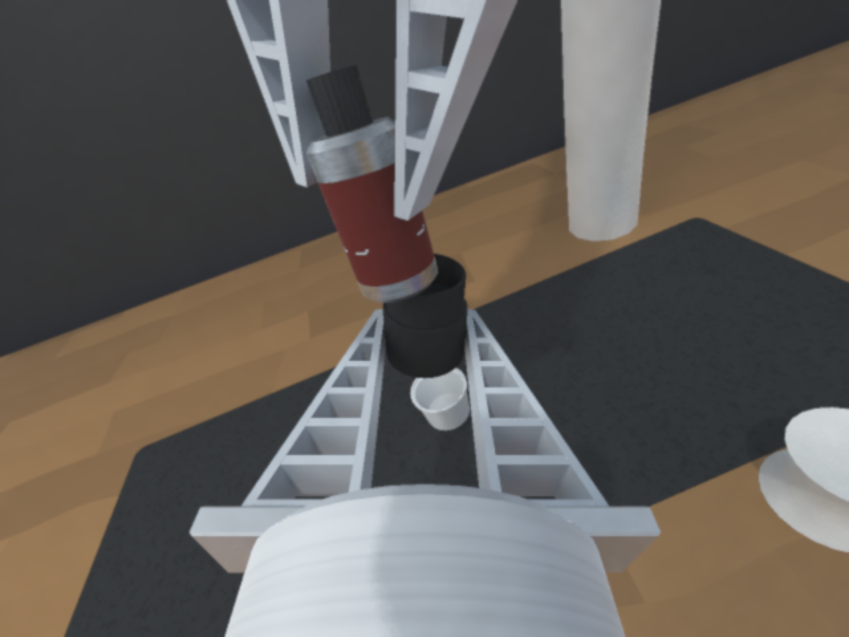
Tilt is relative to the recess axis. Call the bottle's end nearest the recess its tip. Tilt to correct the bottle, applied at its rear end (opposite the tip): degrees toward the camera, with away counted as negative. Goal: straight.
6°

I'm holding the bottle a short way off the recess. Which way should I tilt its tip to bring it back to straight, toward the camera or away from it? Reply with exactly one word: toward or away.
away

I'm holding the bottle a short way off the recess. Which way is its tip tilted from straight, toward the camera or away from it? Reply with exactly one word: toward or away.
toward

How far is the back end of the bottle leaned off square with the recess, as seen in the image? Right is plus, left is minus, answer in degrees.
-14°

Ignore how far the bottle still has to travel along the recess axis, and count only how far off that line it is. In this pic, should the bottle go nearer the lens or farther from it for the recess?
Farther

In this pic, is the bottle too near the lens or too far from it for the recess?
Too near

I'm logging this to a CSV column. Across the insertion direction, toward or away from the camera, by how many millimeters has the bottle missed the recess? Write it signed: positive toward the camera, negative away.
12

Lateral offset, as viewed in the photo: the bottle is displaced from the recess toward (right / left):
Left
